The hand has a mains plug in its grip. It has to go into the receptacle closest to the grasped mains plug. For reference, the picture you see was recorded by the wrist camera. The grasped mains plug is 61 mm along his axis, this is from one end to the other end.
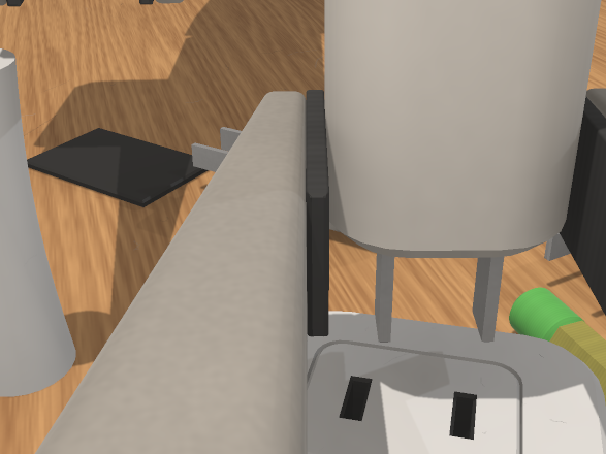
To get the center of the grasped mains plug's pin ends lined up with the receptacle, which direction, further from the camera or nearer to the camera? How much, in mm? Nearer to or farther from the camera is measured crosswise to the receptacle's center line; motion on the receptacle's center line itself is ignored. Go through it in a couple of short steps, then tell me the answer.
Lower end at (432, 328), receptacle at (409, 406)
Gap along the axis ≈ 3.9 mm
Pushed straight in, it lands at (430, 352)
Its miss has a component of 55.1 px further from the camera
Scale that way ≈ 5.35 px/mm
Offset = 55.1 / 5.35 = 10.3 mm
Final answer: Nearer, 10.3 mm
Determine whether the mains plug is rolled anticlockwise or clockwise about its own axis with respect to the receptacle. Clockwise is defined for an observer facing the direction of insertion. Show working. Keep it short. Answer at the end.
Across its lower end, its midline runs from (376, 328) to (488, 328)
Matched to the receptacle, that would run from (376, 320) to (489, 336)
So it's rolled about 14° anticlockwise
Final answer: Anticlockwise
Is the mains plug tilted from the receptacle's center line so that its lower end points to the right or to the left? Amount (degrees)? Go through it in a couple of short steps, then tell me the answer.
Lower end at (432, 328)
30 mm back along its center line: (449, 107)
If it were straight, that would be at (449, 107)
The difference has a component of 0.0 px to the right
At about 9.26 px/mm, that's 0.0 / 9.26 = 0.0 mm
Its upper end leans asin(0.0 / 30) = 0° that way
Final answer: 0°
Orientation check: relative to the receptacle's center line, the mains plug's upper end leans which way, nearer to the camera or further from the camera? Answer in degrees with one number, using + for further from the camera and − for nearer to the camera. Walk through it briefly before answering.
If it were straight, the mains plug would be seen about 53° from end-on
It's seen about 53° from end-on
Its upper end leans 53 - 53 = 0°
Final answer: 0
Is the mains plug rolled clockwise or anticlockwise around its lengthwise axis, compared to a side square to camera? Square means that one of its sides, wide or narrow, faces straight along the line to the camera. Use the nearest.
Anticlockwise
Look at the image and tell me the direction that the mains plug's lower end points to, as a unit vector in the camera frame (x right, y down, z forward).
[0.01, 0.89, 0.46]
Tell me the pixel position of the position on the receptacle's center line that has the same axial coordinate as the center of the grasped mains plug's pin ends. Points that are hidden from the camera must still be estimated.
(410, 380)
